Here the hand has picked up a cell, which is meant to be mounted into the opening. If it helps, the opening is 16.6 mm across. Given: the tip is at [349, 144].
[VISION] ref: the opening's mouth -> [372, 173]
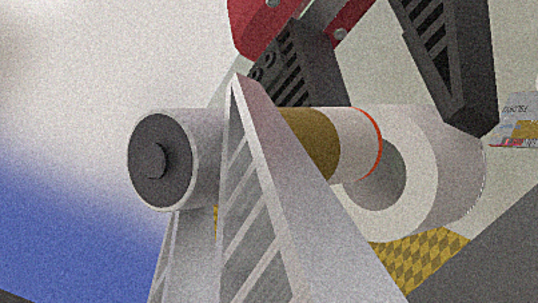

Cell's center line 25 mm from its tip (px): [270, 151]
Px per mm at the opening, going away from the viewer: 4.0
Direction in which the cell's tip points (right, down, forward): [0.67, -0.04, 0.74]
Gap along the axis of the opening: 20 mm
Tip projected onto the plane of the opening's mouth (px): [401, 139]
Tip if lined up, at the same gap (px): [319, 181]

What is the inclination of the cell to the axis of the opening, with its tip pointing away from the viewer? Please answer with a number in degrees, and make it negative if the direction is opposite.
+1

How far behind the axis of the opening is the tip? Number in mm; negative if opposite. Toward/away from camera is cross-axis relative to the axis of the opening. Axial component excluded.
-8
